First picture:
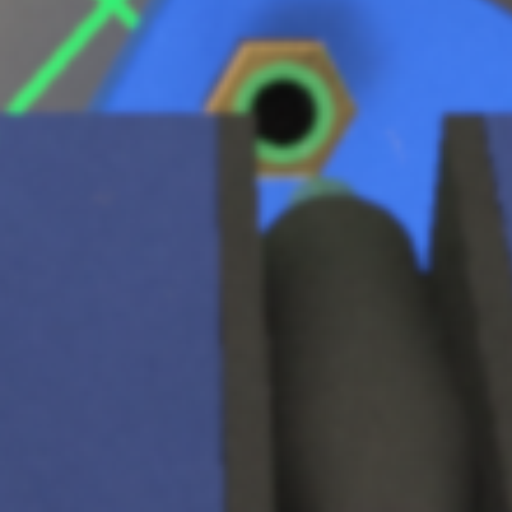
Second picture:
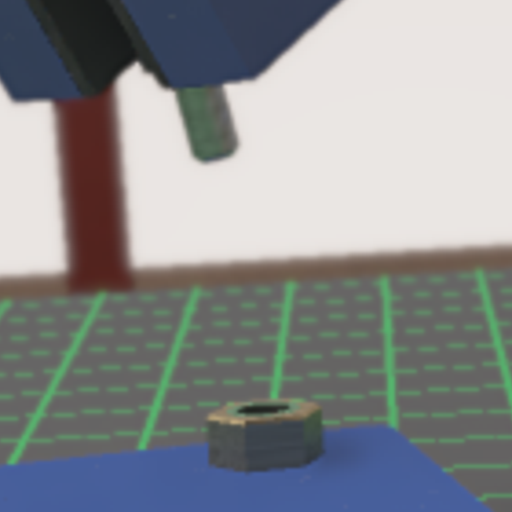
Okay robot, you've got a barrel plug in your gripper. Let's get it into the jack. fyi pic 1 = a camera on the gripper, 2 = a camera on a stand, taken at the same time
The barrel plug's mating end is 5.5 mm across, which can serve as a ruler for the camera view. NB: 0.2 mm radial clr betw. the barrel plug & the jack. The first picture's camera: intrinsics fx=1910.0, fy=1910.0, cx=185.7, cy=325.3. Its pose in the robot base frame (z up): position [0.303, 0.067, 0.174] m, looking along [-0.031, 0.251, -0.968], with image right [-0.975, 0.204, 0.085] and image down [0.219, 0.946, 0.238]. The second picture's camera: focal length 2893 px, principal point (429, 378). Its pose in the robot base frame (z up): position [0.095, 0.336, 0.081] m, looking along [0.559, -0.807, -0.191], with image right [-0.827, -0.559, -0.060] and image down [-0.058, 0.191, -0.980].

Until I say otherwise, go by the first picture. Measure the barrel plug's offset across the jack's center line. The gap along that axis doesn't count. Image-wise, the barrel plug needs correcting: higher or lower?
Higher
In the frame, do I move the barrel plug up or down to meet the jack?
up
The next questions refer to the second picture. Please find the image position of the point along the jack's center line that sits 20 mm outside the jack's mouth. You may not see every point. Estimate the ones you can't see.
(250, 228)
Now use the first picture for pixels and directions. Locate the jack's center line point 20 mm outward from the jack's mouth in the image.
(320, 149)
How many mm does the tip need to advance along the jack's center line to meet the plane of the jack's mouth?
27.8 mm
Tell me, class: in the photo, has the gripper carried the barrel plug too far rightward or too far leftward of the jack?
It has carried it too far leftward.
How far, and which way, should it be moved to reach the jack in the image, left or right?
1.0 mm right
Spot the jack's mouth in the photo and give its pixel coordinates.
(283, 113)
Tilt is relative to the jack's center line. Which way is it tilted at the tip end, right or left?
right
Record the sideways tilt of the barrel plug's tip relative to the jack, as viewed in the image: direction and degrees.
Right, 5°
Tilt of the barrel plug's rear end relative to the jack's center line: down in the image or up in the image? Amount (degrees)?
down, 11 deg
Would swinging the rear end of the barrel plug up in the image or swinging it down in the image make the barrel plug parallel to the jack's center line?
up
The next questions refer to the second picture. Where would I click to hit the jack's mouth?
(263, 409)
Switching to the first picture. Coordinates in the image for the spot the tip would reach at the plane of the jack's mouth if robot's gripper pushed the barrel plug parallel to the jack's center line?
(271, 149)
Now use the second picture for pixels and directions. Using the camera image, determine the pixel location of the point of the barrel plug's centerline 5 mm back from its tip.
(205, 114)
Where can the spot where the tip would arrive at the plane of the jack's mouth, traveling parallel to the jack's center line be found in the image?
(237, 413)
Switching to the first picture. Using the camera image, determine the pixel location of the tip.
(323, 209)
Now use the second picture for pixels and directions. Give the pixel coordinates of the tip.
(218, 158)
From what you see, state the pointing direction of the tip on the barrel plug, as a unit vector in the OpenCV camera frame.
[0.25, 0.93, 0.25]
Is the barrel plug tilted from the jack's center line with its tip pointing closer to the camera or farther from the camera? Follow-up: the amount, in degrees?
farther, 3 deg
